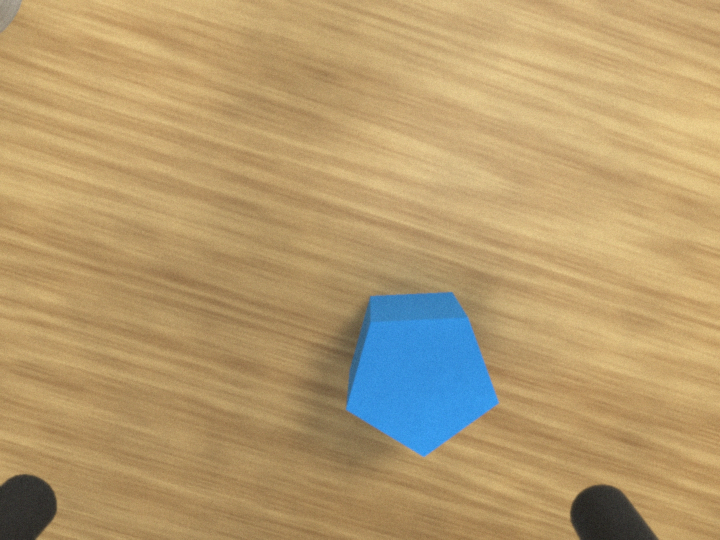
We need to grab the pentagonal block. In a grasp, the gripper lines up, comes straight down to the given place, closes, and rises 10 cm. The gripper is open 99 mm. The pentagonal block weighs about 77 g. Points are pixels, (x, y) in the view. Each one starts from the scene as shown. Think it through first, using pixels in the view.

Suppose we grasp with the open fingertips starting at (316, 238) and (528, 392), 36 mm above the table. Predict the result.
Way in: clear.
The fingers overlap it by 4 mm from their tips.
They only catch its edge, so the first finger pushes it aside.
Answer: A finger catches its edge, and pushes it aside.

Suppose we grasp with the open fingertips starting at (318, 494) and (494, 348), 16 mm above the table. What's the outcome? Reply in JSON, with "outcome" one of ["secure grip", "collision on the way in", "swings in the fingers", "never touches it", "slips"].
Way in: clear.
The fingers overlap it by 23 mm from their tips.
They meet a corner or a slope.
That's too steep for friction to hold.
Answer: {"outcome": "slips"}

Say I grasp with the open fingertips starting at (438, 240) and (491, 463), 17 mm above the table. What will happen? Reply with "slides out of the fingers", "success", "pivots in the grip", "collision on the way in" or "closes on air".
Way in: clear.
The fingers overlap it by 23 mm from their tips.
Width at the pads: 38 mm
Once gripped, the pads press on it about 20° from head-on.
Weight: about 77 g
Center of mass: (416, 363), 22 mm horizontally from the middle of where it's gripped
The pads can hold that.
Answer: success

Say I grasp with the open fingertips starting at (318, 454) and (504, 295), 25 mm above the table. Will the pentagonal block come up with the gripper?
Way in: clear.
The fingers overlap it by 15 mm from their tips.
Width at the pads: 49 mm
Once gripped, the pads press on it about 20° from head-on.
Weight: about 77 g
Center of mass: (416, 363), 0 mm horizontally from the middle of where it's gripped
The pads can hold that.
Answer: Yes

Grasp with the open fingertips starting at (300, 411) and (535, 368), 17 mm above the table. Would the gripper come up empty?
Way in: clear.
The fingers overlap it by 23 mm from their tips.
Width at the pads: 50 mm
Once gripped, the pads press on it about 20° from head-on.
Weight: about 77 g
Center of mass: (416, 363), 13 mm horizontally from the middle of where it's gripped
The pads can hold that.
Answer: No.
